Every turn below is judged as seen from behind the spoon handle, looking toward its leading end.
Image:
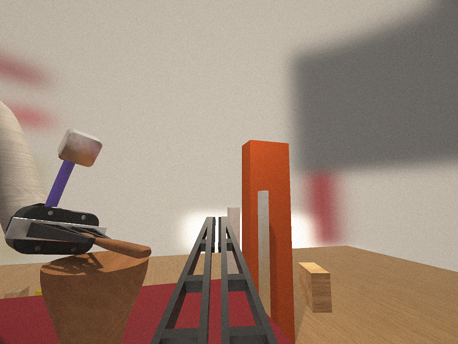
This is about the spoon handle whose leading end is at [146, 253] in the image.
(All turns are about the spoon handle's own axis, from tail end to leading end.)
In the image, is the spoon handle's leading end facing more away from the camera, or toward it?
toward
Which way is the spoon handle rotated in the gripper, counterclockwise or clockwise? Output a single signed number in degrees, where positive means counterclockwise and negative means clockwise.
-11
